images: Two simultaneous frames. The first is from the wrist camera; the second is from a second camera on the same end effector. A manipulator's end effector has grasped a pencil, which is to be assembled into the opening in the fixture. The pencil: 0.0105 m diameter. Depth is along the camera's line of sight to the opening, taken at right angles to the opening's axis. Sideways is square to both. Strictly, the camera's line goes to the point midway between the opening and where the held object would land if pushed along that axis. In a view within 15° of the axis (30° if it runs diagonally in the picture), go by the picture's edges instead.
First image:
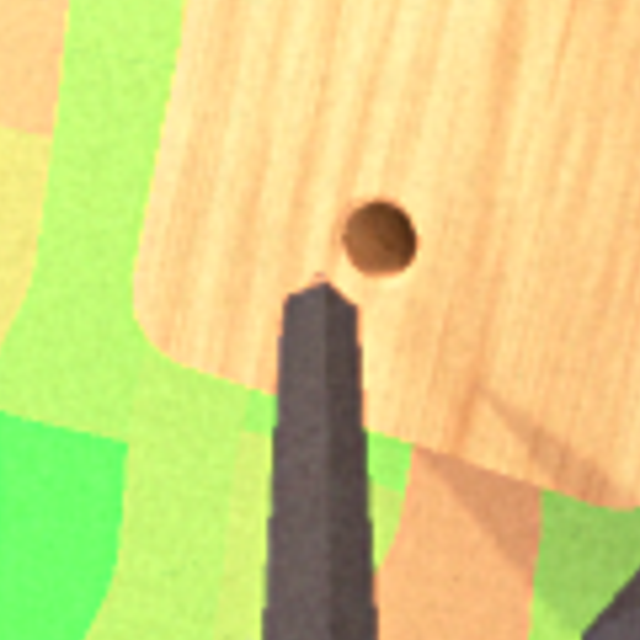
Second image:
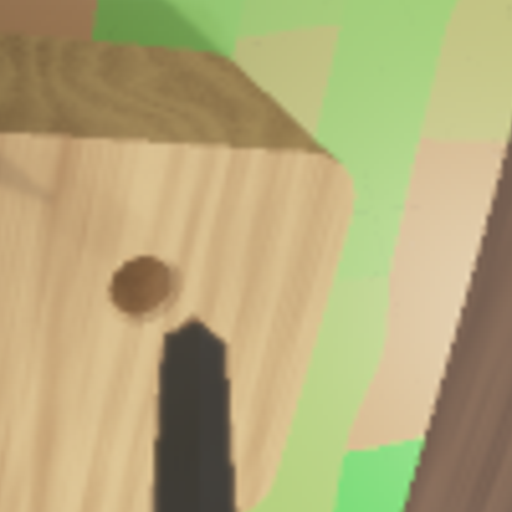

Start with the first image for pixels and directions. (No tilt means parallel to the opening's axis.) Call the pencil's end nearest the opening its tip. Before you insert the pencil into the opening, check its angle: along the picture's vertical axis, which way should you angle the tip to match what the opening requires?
Down
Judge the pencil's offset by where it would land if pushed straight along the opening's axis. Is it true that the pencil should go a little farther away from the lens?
No
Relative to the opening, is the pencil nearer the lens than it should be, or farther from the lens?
Farther
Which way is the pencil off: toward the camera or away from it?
Away from the camera, 4.2 mm.
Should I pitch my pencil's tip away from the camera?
No.
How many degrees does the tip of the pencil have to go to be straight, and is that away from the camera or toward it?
12.1°, toward the camera
